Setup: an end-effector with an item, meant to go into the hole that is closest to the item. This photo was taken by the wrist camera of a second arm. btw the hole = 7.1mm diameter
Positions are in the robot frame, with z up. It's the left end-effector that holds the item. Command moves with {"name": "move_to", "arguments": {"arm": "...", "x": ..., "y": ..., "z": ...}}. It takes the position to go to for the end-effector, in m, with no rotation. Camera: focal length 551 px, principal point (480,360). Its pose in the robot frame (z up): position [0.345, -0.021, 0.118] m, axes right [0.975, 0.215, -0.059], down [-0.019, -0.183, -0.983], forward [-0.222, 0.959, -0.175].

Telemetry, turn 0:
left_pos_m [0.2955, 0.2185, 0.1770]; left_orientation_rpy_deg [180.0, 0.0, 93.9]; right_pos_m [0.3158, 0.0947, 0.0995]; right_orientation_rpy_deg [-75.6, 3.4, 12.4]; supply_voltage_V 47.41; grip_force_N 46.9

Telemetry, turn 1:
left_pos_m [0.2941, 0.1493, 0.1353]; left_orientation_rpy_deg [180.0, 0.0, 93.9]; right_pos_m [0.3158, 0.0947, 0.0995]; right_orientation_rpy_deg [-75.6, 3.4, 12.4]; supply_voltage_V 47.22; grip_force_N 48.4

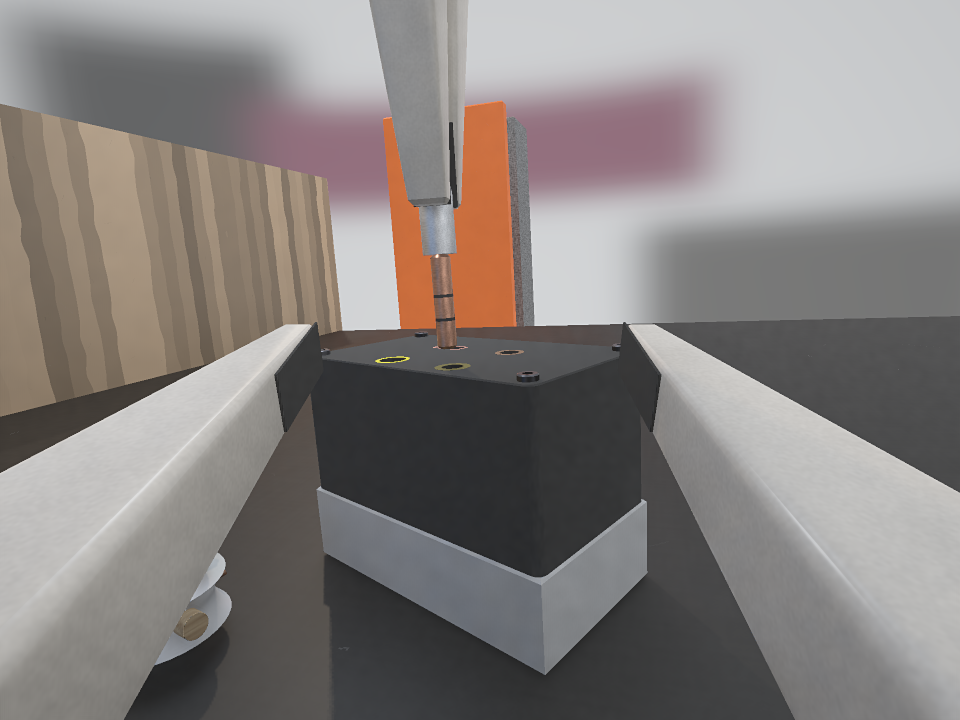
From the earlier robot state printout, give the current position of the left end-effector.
[0.2941, 0.1493, 0.1353]

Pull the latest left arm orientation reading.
[180.0, 0.0, 93.9]

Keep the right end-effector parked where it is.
{"name": "move_to", "arguments": {"arm": "right", "x": 0.3158, "y": 0.0947, "z": 0.0995}}
